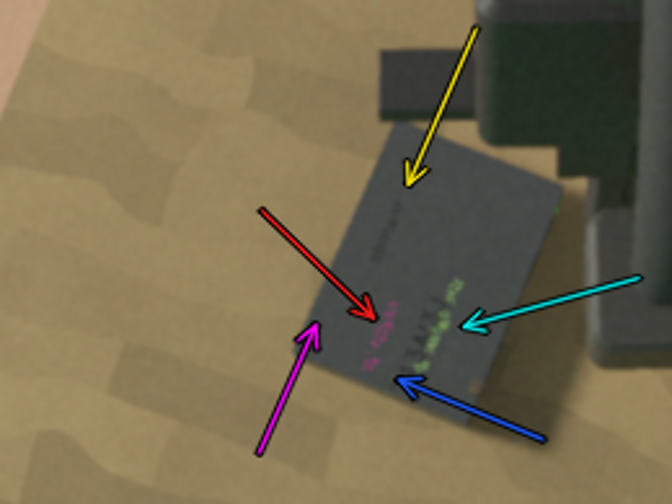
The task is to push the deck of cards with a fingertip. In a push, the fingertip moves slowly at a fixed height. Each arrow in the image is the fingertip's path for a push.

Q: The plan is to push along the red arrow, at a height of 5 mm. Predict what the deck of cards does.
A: It slides, and turns counterclockwise by about 25° (seen from above).
